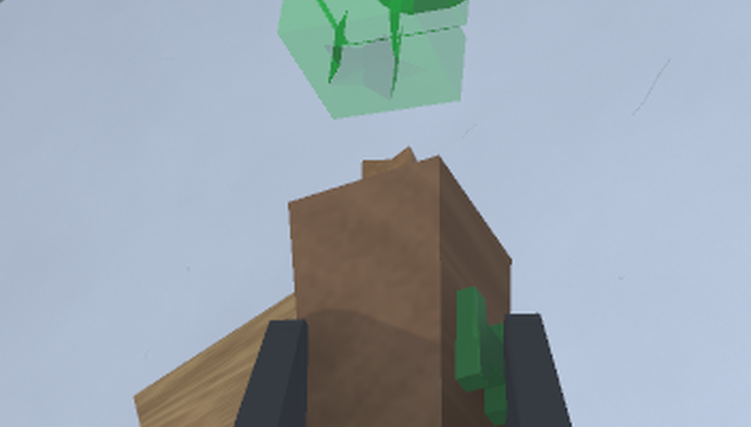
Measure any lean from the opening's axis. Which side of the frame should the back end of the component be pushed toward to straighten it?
Left

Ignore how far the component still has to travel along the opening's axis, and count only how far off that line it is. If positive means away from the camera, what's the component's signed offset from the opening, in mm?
+7.3 mm

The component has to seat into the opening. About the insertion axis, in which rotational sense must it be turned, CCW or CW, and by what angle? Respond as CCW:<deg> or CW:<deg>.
CW:5

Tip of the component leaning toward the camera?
No

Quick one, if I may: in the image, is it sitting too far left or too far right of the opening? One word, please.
right
